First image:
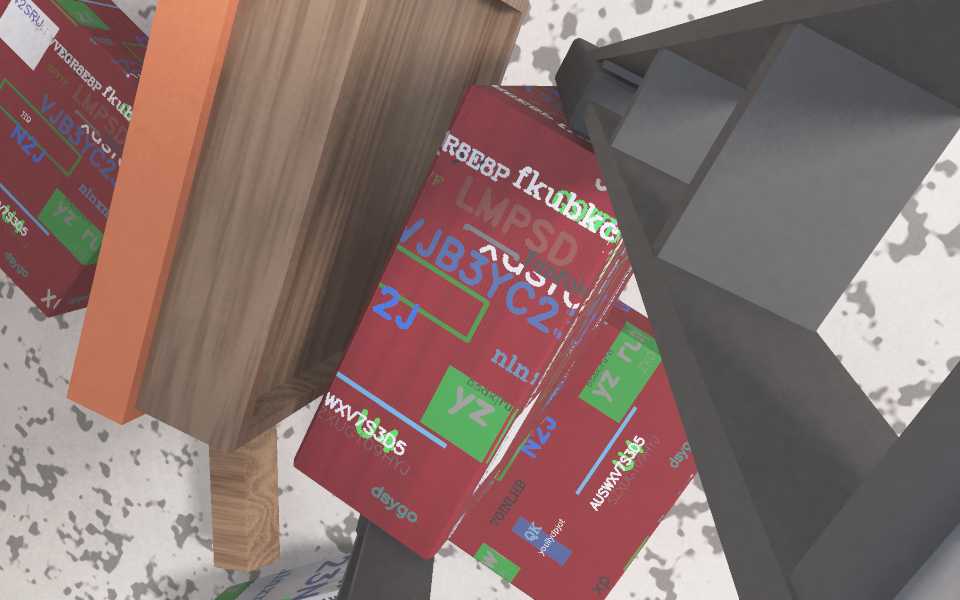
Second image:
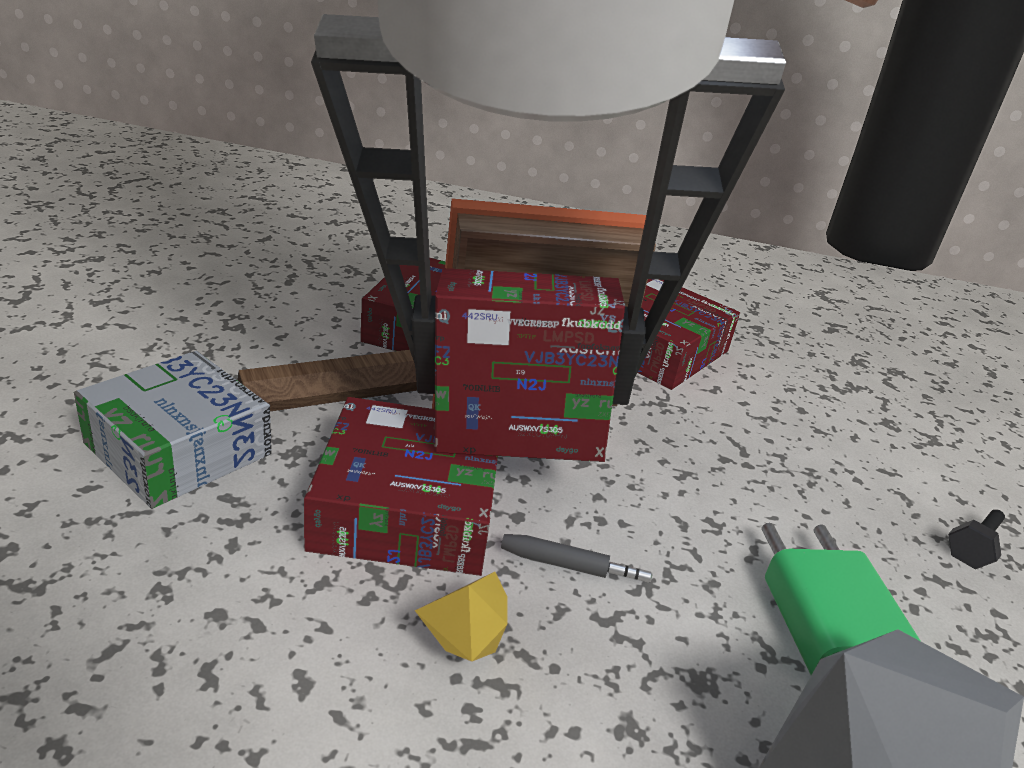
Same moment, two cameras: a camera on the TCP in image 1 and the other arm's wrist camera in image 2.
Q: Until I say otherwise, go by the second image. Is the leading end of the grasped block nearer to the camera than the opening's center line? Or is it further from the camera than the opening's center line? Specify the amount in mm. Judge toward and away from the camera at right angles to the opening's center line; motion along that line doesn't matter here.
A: further, 2.1 mm
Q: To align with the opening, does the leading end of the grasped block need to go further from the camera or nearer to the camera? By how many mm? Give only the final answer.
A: nearer, 2.1 mm
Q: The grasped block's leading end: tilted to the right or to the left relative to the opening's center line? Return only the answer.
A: right
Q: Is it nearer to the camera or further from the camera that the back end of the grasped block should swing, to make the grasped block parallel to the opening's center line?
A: further
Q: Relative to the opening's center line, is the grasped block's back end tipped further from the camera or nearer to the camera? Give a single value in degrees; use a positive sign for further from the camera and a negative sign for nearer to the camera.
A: -6
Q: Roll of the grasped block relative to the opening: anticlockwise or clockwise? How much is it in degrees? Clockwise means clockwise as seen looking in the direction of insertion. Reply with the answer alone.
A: anticlockwise, 4 deg
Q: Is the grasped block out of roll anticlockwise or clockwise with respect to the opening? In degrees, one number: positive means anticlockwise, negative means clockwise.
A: 4
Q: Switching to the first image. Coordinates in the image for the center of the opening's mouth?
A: [406, 188]
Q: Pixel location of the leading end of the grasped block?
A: [455, 252]
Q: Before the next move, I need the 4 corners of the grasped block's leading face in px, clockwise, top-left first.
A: [467, 87], [584, 88], [448, 348], [293, 458]
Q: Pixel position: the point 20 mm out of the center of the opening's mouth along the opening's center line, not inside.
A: [534, 240]
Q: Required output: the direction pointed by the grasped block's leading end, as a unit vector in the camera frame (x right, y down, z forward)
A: [-0.83, -0.52, 0.19]
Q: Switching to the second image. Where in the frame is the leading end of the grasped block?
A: [525, 350]
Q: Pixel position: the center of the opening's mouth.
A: [545, 325]
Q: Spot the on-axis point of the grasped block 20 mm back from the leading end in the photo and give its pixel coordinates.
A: [524, 380]
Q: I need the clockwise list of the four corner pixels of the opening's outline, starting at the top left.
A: [467, 237], [647, 251], [612, 401], [450, 393]
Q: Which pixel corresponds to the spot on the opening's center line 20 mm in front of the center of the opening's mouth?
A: [554, 356]
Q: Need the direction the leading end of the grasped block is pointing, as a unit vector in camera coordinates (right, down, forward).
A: [0.03, -0.49, 0.87]
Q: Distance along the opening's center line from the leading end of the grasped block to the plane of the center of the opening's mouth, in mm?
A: 8.6 mm
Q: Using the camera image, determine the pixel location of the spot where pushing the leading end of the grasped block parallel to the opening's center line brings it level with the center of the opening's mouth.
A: [522, 337]
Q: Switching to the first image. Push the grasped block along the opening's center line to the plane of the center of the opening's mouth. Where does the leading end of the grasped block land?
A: [403, 231]
